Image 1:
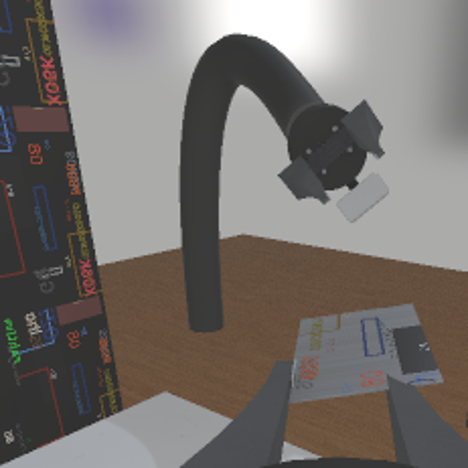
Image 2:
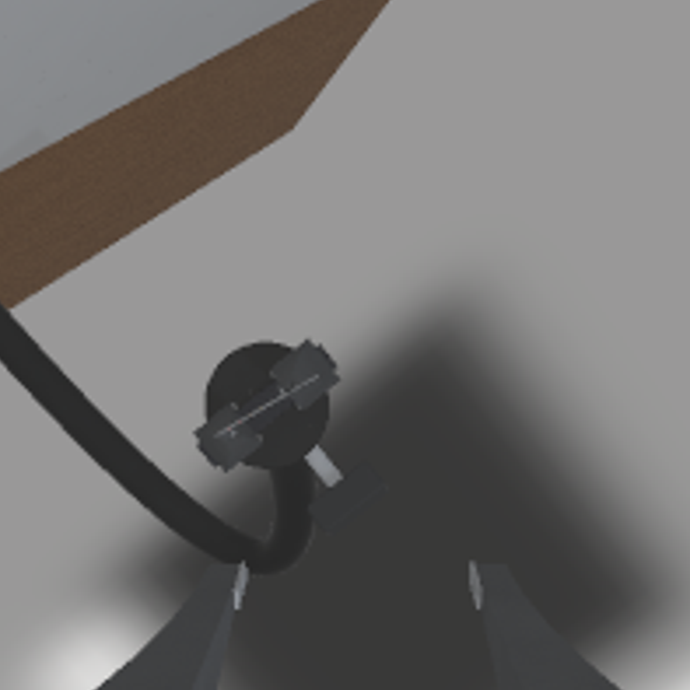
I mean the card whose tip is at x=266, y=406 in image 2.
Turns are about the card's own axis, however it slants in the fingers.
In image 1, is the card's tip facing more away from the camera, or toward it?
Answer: Away
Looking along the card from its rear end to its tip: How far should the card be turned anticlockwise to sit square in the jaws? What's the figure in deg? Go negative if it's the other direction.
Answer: -9
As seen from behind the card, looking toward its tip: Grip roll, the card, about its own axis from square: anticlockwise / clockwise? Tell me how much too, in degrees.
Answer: 9° anticlockwise
